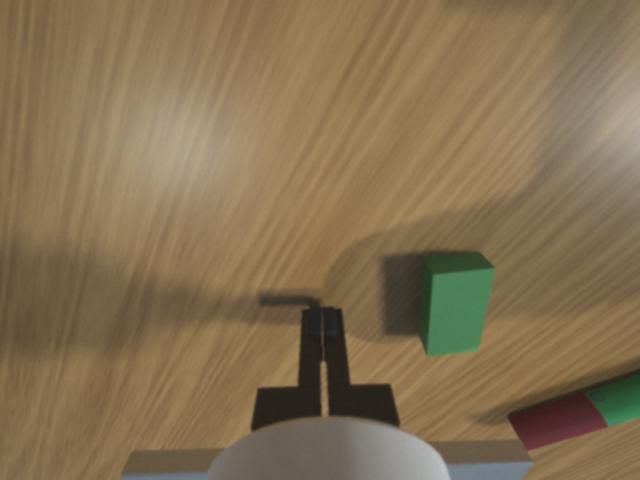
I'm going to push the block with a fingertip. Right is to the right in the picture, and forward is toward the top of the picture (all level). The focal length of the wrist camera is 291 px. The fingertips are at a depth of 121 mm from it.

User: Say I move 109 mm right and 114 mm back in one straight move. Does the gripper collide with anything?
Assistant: No.

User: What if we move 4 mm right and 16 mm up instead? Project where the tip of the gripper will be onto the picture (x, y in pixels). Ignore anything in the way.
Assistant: (334, 351)

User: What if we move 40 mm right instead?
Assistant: (418, 320)
